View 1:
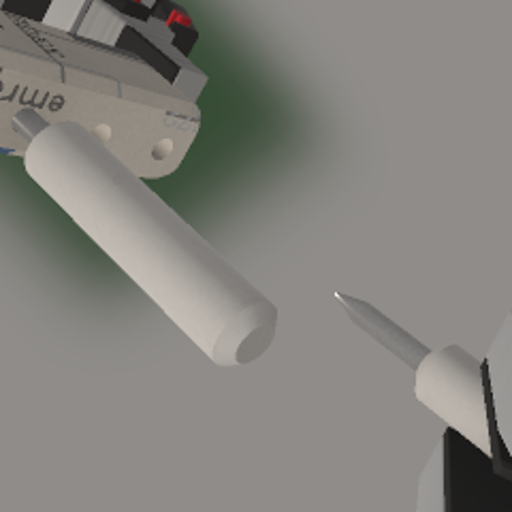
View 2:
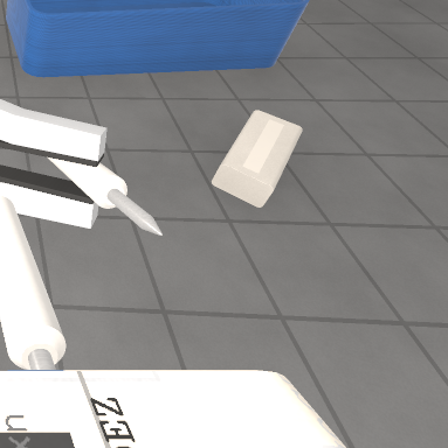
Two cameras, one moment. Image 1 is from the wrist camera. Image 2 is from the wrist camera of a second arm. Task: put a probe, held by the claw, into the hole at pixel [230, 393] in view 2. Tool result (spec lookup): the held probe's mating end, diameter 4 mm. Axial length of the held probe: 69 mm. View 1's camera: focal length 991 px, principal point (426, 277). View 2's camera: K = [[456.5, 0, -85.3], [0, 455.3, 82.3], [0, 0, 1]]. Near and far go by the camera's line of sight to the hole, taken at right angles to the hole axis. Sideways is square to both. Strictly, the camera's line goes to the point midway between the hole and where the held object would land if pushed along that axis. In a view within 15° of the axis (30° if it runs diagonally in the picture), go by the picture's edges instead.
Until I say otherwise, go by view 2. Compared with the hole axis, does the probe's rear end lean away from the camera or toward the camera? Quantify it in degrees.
Away, 1.1°
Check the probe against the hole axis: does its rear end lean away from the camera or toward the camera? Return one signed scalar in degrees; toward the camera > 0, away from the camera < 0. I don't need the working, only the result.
-1.1
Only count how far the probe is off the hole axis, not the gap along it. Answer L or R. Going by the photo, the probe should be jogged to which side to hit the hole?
L
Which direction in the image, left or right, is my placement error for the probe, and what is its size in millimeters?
Right, 8 mm
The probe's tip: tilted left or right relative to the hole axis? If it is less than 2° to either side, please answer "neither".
Right
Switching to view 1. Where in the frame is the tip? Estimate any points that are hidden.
(336, 293)
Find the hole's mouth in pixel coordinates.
(162, 149)
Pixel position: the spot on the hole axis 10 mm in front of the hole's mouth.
(197, 181)
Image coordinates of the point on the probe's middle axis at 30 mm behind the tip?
(467, 394)
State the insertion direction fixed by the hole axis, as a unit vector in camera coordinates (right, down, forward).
[-0.70, -0.59, 0.40]
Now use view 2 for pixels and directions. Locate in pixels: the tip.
(161, 234)
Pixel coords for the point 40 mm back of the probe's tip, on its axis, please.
(85, 171)
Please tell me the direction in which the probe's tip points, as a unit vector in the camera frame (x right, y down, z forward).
[0.09, 0.19, -0.98]
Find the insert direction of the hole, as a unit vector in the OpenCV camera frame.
[0.00, 0.29, -0.96]
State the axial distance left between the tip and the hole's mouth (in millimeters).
39 mm
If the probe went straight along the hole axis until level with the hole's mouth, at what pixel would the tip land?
(289, 385)
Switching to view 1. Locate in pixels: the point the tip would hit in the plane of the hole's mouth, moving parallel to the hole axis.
(192, 165)
